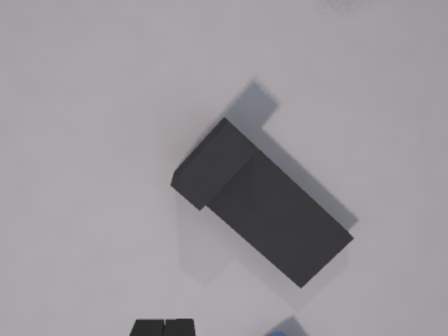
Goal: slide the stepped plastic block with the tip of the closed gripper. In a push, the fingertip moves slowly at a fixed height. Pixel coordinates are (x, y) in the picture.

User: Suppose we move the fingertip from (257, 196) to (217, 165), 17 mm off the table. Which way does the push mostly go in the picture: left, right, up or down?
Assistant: left

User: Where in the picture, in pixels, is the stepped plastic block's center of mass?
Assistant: (251, 195)

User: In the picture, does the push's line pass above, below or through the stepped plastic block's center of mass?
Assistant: Through it

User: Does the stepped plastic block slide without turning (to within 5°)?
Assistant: Yes.
